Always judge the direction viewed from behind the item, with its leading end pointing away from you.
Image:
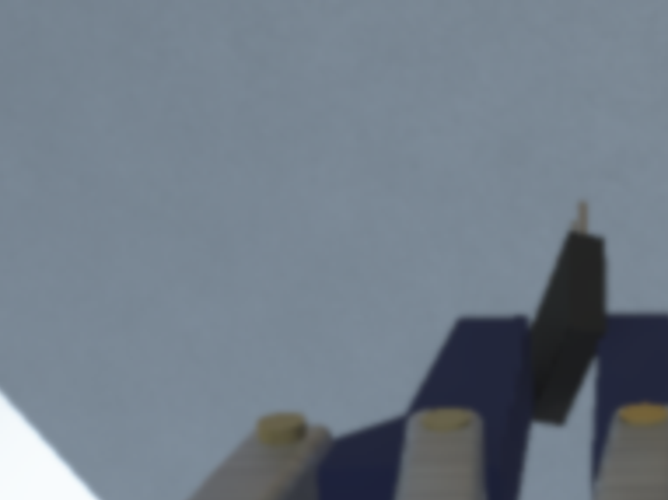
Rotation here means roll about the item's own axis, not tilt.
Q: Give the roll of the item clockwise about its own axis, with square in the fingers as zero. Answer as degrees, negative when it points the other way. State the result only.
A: 18
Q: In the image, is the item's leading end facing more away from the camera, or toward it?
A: Away
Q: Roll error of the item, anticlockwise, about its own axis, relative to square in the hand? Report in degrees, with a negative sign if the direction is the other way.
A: -18
